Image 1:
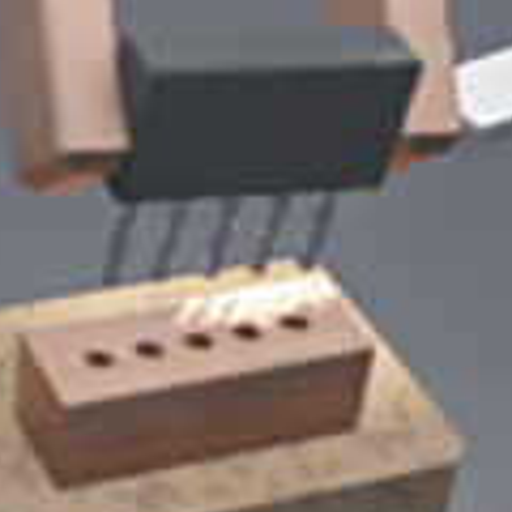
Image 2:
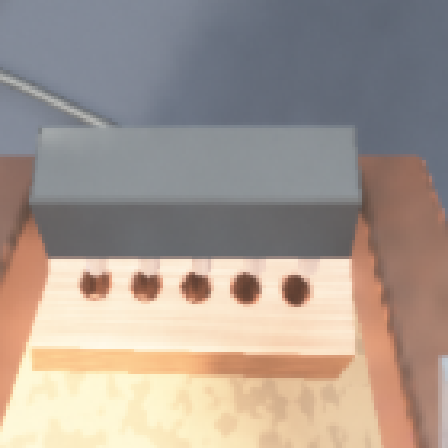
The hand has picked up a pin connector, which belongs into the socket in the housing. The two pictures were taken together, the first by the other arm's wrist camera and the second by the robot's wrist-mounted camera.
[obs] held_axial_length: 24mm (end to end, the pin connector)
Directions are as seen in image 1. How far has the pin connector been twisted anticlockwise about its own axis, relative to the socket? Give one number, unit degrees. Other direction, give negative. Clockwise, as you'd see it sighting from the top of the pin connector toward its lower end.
0

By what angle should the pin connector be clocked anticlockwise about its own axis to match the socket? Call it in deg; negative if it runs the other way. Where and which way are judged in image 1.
0

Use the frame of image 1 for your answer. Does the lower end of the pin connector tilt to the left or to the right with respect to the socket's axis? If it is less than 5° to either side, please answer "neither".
left
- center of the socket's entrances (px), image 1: (199, 338)
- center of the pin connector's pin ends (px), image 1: (208, 273)
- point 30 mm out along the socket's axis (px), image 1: (241, 56)
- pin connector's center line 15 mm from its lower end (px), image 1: (250, 136)
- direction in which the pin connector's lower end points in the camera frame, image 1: [-0.18, 0.74, 0.65]
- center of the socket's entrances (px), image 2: (196, 285)
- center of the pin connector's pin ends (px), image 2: (202, 264)
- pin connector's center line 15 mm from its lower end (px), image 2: (198, 204)
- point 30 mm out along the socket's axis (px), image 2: (227, 183)
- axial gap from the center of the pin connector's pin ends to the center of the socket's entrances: 7.4 mm
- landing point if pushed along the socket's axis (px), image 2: (196, 286)
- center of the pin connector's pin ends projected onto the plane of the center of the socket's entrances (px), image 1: (199, 338)

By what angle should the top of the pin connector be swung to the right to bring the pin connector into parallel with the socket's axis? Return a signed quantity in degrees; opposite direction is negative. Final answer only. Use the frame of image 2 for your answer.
6
